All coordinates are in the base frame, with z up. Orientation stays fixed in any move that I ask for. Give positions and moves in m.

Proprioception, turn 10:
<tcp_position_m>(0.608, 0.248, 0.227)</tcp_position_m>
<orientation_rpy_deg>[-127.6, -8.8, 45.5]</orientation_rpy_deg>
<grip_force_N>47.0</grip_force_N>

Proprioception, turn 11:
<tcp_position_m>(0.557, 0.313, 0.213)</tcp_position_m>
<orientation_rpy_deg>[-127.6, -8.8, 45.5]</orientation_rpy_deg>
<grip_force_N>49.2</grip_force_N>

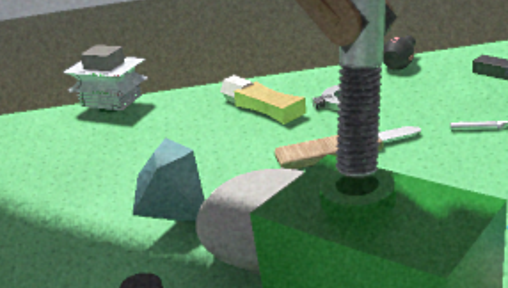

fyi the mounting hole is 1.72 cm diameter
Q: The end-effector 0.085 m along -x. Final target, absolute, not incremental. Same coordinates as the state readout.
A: (0.472, 0.313, 0.213)
